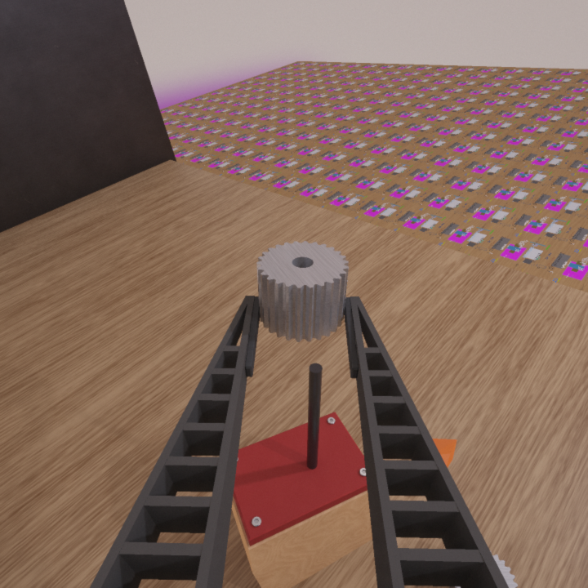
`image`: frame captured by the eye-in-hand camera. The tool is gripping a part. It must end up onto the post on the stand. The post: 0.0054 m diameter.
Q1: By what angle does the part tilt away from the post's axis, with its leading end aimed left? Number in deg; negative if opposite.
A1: 1

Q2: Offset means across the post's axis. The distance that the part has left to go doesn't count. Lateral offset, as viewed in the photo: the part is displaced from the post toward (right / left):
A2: Left

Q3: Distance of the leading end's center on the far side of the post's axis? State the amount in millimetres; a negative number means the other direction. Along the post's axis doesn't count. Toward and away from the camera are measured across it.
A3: -2.6

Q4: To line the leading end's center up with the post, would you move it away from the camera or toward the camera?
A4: Away
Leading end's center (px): (301, 314)
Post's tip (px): (315, 367)
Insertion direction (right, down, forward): [0.01, 0.81, 0.59]
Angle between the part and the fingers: 96°
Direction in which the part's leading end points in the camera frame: [-0.01, 0.82, 0.57]
